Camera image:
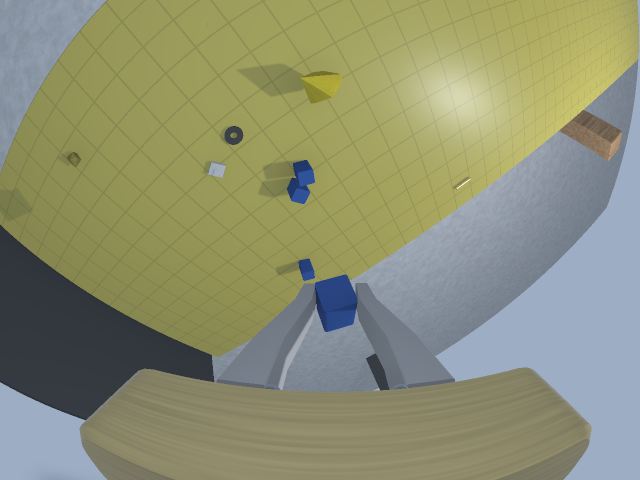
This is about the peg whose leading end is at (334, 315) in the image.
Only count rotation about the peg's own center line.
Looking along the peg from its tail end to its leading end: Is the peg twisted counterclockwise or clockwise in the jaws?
counterclockwise
